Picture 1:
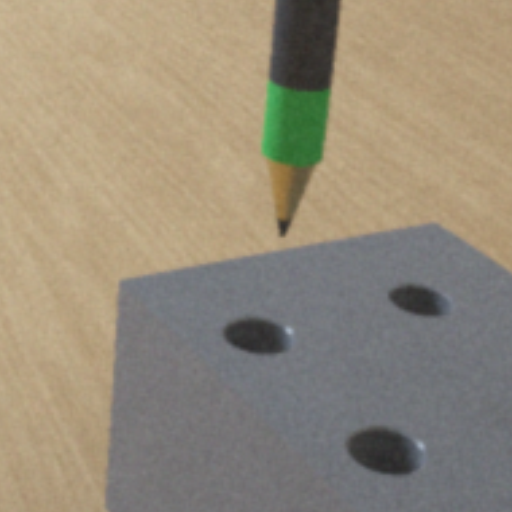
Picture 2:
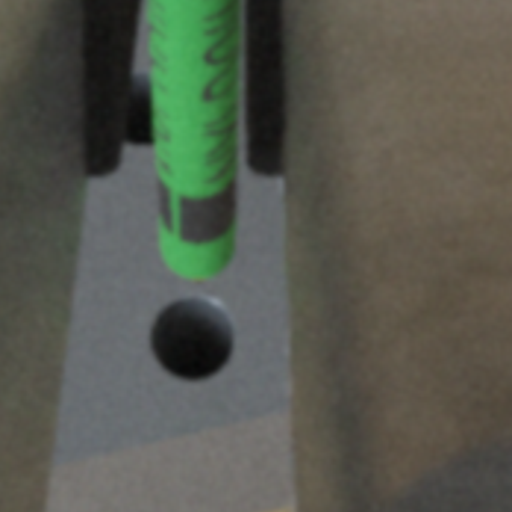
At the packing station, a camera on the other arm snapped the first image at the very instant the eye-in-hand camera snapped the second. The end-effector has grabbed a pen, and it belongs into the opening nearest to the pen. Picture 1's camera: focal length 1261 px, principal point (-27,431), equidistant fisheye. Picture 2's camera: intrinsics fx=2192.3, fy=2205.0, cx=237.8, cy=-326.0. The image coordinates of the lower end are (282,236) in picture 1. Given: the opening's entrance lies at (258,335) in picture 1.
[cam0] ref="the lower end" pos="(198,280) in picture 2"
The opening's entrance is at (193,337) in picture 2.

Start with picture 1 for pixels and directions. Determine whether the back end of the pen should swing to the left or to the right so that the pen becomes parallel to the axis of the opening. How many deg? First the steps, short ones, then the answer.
Lower end at (282,236)
20 mm back along its center line: (299,81)
If it were straight, that would be at (299,81)
The difference has a component of 0.4 px to the right
At about 8.63 px/mm, that's 0.4 / 8.63 = 0.0 mm
Its back end leans asin(0.0 / 20) = 0° that way
Final answer: 0°
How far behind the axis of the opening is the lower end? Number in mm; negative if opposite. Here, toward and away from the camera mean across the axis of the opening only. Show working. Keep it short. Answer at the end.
Picture 1: lower end at (282,236), opening at (258,335)
Picture 2: lower end at (198,280), opening at (193,337)
Let g be the gap along the axis, d the offset away from picture 1's camera, and s the offset to the right in picture 1
s ≈ 1.4 mm
In picture 1 it looks 12.4 mm out along the axis: 0.87 g + 0.49 d = 12.4
In picture 2 it looks 0.8 mm across the axis (right is positive): -0.89 d + 0.45 s = 0.8
Solving: g = 14.4 mm, d = -0.2 mm
Final answer: -0.2
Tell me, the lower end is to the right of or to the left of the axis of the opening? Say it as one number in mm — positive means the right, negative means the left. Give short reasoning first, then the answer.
Lower end at (282,236), opening at (258,335)
Gap along the axis ≈ 14.3 mm
Pushed straight in, it lands at (269,337)
Its miss has a component of 10.8 px to the right
Scale that way ≈ 7.78 px/mm
Offset = 10.8 / 7.78 = 1.4 mm
Final answer: 1.4
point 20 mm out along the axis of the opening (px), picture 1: (276,191)
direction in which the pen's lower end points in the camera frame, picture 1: [0.01, 0.82, 0.57]
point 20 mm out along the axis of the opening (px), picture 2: (190,272)
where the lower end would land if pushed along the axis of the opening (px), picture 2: (200,326)
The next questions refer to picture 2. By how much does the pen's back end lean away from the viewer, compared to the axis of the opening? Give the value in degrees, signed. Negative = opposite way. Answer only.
0
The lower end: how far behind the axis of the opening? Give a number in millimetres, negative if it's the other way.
1.1
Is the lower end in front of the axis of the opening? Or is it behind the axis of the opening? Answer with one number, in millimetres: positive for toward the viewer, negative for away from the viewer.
-1.1
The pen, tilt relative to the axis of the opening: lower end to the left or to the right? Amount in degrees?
0°
